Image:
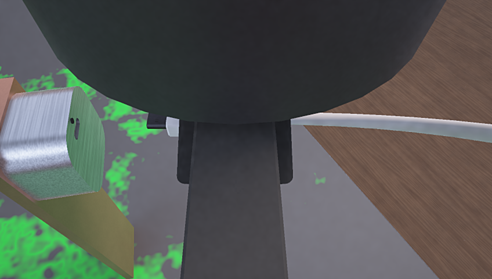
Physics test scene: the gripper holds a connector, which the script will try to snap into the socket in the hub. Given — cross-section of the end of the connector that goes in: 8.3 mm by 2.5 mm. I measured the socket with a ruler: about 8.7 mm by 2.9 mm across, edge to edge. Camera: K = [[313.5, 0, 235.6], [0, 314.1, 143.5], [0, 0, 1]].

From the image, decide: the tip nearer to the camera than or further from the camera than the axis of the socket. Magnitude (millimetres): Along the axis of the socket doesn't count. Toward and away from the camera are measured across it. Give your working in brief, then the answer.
Tip at (148, 118), socket at (77, 128)
Gap along the axis ≈ 24.8 mm
Pushed straight in, it lands at (72, 128)
Its miss has a component of 4.4 px nearer to the camera
Scale that way ≈ 1.19 px/mm
Offset = 4.4 / 1.19 = 3.7 mm
Answer: 3.7 mm nearer

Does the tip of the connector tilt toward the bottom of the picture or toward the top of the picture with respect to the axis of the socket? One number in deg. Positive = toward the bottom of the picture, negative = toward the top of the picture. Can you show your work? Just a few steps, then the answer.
Tip at (148, 118)
10 mm back along its center line: (178, 118)
If it were straight, that would be at (178, 114)
The difference has a component of 3.9 px toward the bottom of the picture
At about 2.97 px/mm, that's 3.9 / 2.97 = 1.3 mm
Its back end leans asin(1.3 / 10) = 7° that way, so its tip points toward the top of the picture
Answer: -7

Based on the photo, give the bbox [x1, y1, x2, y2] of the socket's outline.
[74, 117, 79, 139]

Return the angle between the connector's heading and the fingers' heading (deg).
90

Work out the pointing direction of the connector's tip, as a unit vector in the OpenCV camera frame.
[-1.00, 0.00, 0.00]

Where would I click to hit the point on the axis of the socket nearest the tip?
(150, 118)
